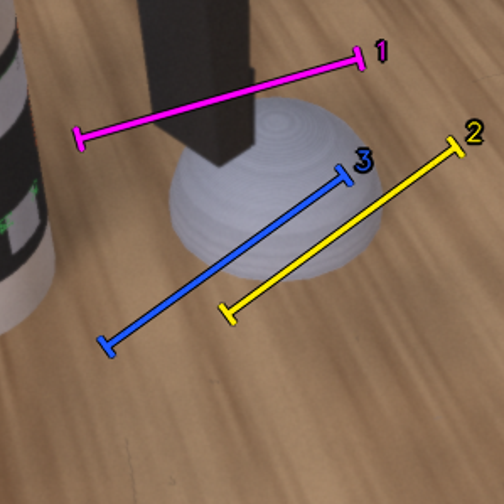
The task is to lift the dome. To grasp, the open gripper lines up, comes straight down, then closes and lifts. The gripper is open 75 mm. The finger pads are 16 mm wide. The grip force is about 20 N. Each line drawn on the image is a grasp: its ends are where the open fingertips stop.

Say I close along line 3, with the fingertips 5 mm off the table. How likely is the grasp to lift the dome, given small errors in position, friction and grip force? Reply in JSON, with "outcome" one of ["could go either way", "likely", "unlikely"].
{"outcome": "unlikely"}
